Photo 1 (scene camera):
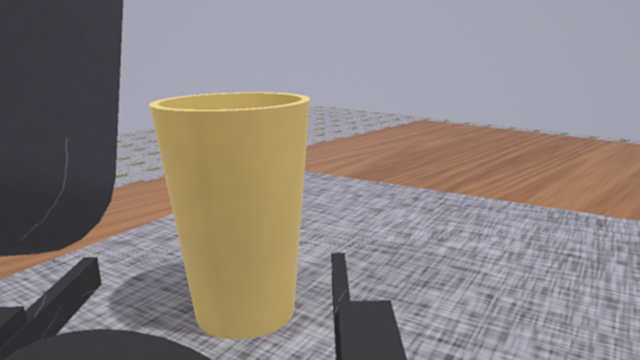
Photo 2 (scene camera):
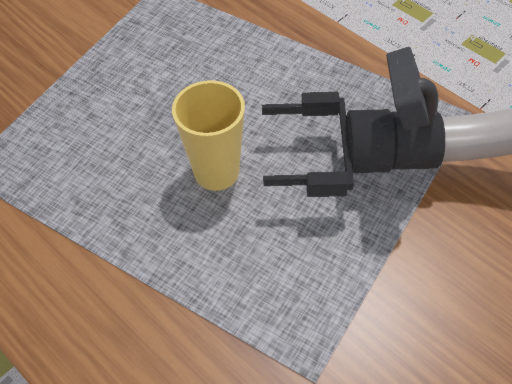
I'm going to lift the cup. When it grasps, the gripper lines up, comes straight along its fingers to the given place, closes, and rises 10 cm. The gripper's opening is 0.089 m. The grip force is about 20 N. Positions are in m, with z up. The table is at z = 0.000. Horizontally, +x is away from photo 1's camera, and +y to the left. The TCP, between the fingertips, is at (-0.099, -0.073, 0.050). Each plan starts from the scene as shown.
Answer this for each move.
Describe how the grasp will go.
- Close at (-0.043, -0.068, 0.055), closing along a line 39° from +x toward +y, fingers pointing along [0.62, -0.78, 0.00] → It's held firmly, and lifts cleanly.
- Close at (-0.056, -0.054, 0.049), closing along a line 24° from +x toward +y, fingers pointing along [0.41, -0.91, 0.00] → It slips out as the fingers close.
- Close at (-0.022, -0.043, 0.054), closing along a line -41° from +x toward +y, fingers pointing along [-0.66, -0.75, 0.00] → The fingers miss it, and close on air.
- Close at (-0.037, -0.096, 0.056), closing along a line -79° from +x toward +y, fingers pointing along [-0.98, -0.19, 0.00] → A finger hits the cup on the way in.
